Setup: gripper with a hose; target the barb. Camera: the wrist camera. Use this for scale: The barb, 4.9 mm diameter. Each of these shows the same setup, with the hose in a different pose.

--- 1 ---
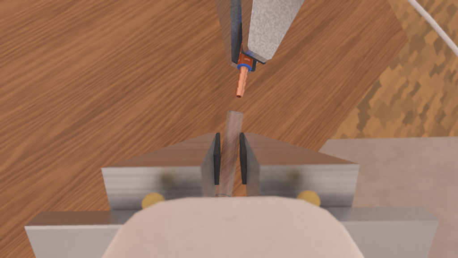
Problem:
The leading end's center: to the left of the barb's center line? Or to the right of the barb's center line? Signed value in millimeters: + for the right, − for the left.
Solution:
-0.2
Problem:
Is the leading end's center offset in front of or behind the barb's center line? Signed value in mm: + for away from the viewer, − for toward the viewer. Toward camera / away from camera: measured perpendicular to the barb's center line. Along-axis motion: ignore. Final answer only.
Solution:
3.5
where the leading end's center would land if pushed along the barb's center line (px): [238, 99]
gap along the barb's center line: 7.3 mm

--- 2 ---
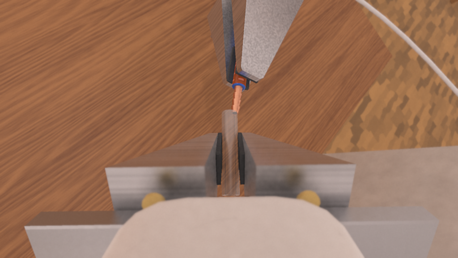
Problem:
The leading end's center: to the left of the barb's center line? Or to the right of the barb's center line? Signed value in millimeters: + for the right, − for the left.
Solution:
-2.9
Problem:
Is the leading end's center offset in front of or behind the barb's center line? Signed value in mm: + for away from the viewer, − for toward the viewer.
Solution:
-1.4
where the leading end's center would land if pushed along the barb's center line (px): [229, 111]
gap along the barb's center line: 0.8 mm

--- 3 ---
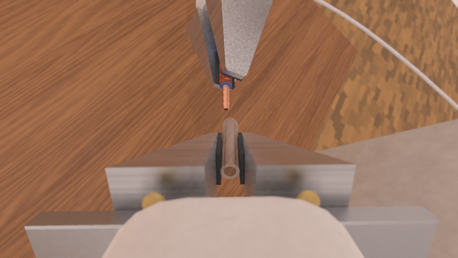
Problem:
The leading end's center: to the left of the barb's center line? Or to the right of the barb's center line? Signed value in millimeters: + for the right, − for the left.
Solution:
2.5
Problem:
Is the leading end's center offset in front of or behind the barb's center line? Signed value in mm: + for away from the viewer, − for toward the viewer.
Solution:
1.9
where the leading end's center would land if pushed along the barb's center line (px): [230, 111]
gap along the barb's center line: 8.6 mm

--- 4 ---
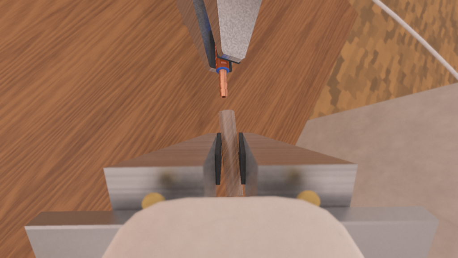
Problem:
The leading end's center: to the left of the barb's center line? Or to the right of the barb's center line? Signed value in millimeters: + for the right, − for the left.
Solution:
1.0
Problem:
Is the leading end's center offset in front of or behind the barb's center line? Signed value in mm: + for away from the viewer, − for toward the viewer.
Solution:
-4.1
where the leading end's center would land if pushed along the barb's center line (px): [225, 93]
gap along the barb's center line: 11.0 mm

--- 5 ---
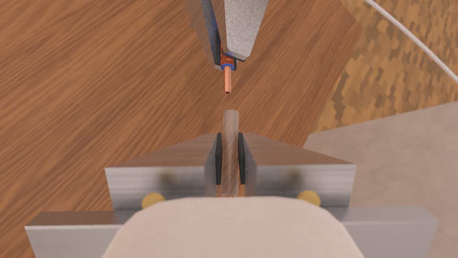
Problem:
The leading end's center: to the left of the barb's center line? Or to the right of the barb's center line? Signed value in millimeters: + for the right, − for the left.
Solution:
1.8
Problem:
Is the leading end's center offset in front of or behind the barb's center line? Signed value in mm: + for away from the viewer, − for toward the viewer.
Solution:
-1.1
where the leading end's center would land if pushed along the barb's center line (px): [230, 91]
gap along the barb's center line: 13.0 mm

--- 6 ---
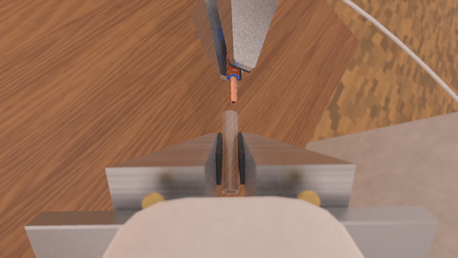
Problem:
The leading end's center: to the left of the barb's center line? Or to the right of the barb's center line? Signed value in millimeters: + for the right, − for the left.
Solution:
-1.9
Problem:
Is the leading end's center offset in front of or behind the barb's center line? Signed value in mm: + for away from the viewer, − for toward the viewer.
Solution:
-2.4
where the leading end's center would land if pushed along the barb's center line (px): [230, 100]
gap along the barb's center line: 9.0 mm

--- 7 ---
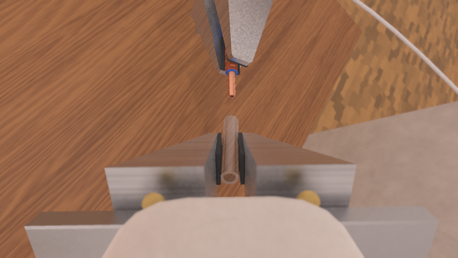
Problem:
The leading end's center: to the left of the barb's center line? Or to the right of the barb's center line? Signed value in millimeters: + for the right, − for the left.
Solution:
-0.8
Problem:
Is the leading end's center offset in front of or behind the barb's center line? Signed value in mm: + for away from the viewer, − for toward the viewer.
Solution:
-0.7
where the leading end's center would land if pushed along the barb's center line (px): [230, 95]
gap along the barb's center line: 16.7 mm

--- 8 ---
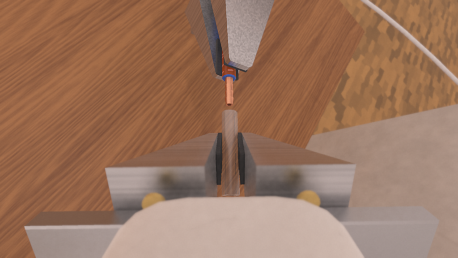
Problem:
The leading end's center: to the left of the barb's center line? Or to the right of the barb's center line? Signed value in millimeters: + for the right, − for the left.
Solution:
0.0
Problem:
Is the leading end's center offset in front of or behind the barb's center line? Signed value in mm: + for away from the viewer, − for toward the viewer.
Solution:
0.0
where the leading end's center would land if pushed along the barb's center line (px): [229, 104]
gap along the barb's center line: 4.8 mm
